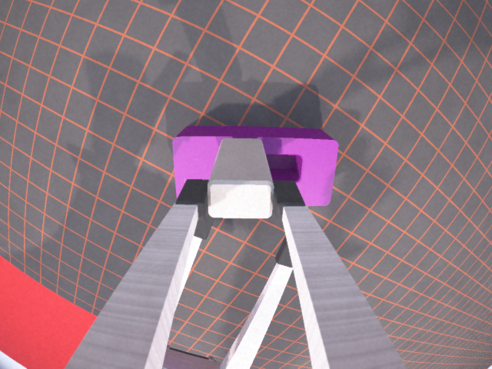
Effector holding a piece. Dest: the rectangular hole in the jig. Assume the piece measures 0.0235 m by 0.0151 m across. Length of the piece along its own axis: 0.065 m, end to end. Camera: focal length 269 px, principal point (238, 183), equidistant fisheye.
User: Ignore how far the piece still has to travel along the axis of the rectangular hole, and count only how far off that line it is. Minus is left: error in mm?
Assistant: -21 mm

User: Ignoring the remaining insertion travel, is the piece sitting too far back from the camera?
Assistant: No.

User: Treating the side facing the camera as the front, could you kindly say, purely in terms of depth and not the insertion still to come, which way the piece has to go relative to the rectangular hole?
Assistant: Toward the back

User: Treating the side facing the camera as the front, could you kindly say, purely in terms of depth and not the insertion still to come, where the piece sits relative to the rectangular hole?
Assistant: In front of it
